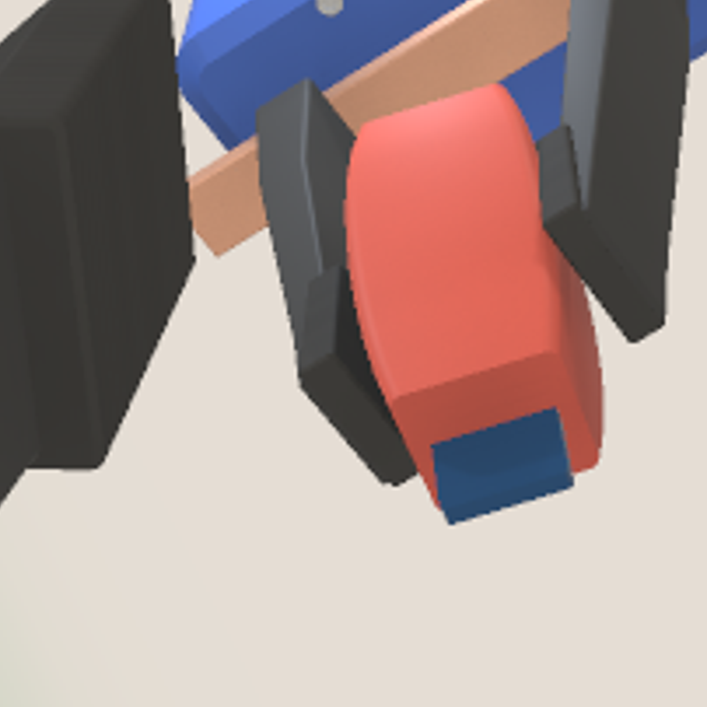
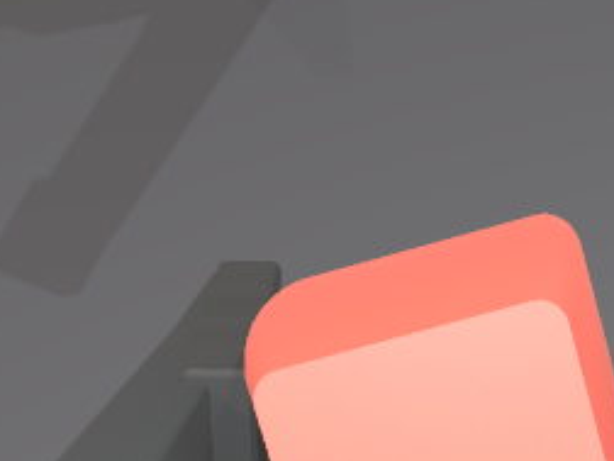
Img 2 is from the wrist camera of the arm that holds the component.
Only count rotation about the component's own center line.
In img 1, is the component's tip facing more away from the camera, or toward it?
Toward

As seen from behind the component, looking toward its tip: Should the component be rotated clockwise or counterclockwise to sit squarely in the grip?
Clockwise

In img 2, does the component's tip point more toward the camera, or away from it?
Away
